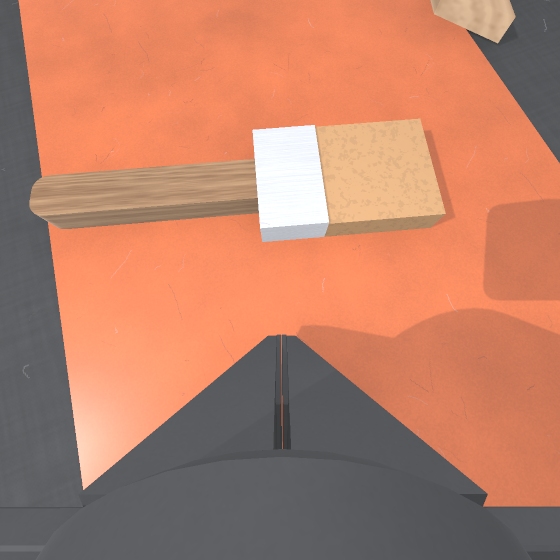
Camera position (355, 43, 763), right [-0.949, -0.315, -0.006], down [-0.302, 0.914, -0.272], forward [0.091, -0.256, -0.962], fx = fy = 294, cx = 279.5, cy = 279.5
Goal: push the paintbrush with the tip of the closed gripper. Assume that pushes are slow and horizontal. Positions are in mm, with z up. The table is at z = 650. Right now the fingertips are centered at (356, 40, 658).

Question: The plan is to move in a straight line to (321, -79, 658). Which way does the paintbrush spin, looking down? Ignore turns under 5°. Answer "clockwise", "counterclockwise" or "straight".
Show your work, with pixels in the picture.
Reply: The push goes from (281, 355) to (440, 117).
In the picture, it goes mostly up.
The center of mass is at (270, 185).
The push's line passes right of the center of mass.
Pushing up, right of the center of mass, turns it counterclockwise.
Answer: counterclockwise

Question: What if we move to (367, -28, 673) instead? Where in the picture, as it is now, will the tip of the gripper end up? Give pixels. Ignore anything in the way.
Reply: (311, 160)
